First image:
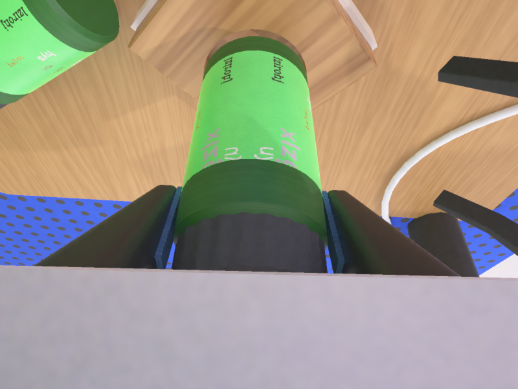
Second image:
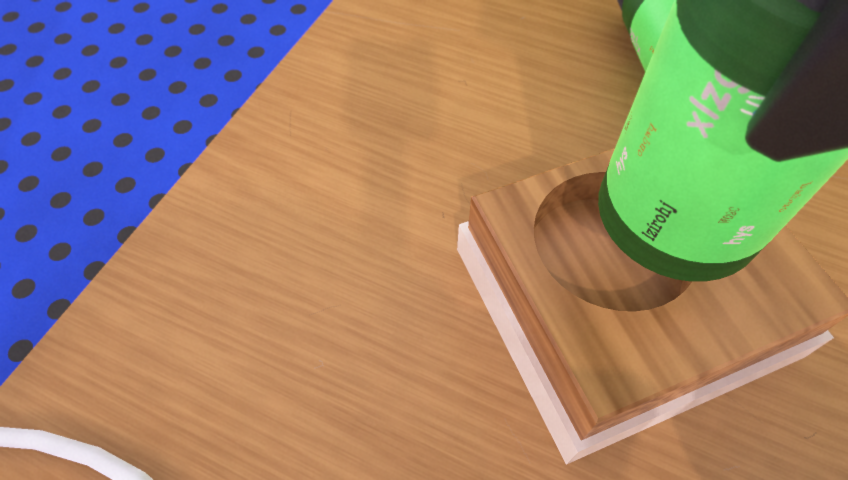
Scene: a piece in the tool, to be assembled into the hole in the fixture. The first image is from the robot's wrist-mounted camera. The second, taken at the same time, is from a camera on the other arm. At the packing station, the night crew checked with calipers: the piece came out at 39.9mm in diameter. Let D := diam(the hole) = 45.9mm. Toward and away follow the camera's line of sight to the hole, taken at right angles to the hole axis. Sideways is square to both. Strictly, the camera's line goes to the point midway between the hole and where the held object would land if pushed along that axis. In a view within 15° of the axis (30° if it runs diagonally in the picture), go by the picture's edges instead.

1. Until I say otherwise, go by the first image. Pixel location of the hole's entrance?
(255, 80)
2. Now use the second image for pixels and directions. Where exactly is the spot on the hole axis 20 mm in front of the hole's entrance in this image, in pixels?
(637, 194)
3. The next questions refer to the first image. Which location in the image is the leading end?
(255, 83)
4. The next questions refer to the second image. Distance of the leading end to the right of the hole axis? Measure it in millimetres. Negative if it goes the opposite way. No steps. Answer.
10.7
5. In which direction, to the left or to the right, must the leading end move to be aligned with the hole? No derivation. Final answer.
Left
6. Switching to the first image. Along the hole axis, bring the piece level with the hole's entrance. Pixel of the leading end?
(256, 58)
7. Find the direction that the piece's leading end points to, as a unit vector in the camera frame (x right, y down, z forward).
[0.01, -0.80, 0.60]
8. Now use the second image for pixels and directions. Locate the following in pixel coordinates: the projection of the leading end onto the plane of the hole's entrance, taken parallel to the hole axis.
(654, 251)
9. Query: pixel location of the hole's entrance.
(616, 236)
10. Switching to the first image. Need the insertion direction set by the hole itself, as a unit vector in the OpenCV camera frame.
[0.03, -0.80, 0.60]
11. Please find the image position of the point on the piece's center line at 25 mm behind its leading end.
(254, 127)
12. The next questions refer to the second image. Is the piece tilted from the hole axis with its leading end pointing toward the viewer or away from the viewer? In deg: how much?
1 degree away
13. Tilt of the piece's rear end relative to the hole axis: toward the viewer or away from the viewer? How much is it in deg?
1 degree toward
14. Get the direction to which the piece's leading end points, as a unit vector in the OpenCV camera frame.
[0.01, 0.51, 0.86]
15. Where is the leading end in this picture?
(676, 214)
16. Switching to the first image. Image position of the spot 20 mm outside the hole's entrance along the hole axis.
(253, 109)
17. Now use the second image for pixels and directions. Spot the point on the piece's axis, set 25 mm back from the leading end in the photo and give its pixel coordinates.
(717, 149)
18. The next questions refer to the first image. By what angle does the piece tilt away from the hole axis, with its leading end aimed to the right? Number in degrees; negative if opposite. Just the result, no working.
-1
